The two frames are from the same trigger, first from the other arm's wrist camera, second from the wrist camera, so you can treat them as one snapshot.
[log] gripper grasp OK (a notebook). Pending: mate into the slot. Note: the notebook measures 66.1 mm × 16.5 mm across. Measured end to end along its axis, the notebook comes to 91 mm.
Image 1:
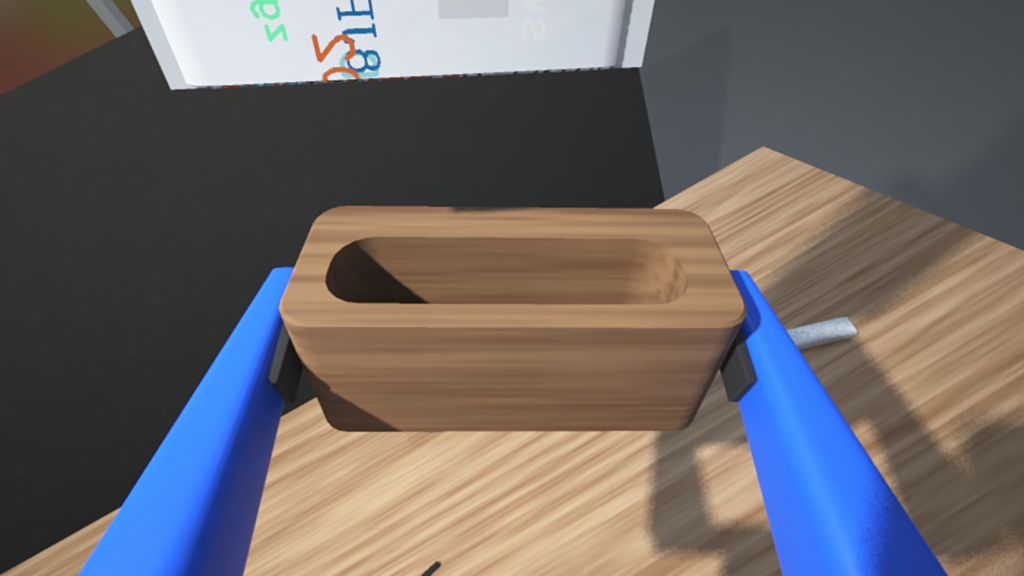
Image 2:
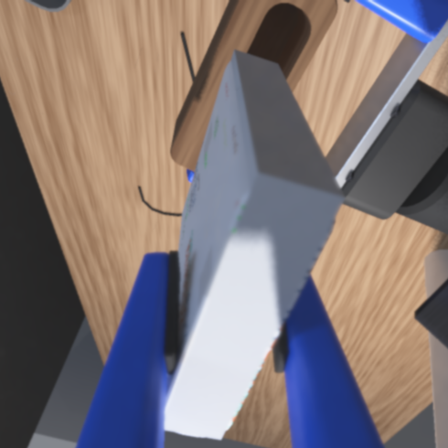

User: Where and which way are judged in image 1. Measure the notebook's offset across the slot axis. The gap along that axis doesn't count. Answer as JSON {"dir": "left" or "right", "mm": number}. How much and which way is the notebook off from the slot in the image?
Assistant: {"dir": "left", "mm": 14.0}
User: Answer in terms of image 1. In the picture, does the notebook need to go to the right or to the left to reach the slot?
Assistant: It needs to go to the right.
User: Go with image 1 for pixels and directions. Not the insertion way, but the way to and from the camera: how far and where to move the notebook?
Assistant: 7.3 mm closer to the camera
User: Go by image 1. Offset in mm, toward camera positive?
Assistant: -7.3 mm
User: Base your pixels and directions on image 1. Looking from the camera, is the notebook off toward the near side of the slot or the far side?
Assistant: Far side
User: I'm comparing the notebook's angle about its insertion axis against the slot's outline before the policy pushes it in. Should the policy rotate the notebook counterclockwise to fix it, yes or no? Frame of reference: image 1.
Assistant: No.
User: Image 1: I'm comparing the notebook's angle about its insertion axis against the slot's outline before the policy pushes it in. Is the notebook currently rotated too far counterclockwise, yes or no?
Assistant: Yes.
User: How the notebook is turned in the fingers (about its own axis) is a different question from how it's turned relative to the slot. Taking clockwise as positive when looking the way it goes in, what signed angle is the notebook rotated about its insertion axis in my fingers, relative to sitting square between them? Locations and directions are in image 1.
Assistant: 17°
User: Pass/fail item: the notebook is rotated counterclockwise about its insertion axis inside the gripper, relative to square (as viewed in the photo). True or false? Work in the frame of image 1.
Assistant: False
